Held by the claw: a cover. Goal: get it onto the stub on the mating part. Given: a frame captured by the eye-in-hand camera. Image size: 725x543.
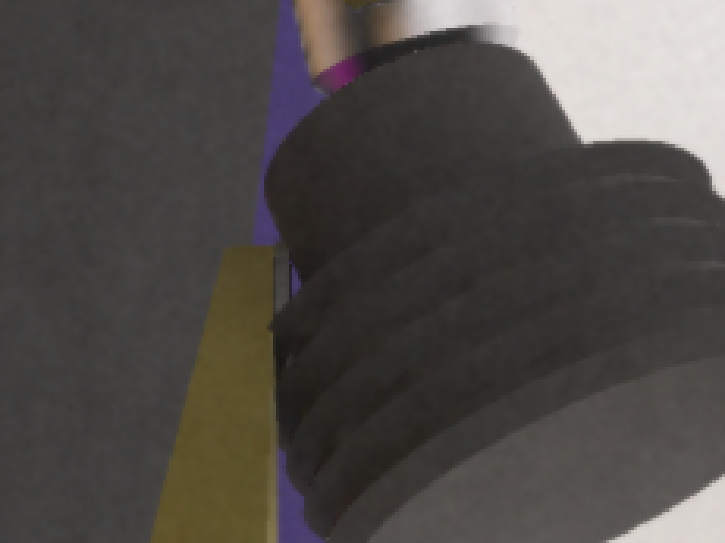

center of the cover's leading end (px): (403,142)
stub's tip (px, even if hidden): (419,77)
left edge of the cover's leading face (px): (265,203)
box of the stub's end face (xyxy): [333, 48, 506, 104]
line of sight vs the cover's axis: 61°
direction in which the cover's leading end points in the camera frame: [-0.34, -0.79, 0.51]
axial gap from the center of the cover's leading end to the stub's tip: 6.7 mm
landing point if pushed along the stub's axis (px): (389,84)
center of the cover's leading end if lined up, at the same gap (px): (434,134)
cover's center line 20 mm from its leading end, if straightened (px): (447,317)
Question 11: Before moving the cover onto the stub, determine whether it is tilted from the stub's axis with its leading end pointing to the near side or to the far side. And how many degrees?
21° to the far side
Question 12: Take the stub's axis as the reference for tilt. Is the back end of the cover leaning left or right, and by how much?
Right, 12°
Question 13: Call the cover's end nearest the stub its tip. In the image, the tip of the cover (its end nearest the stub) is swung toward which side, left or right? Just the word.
left
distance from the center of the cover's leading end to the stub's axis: 3.5 mm
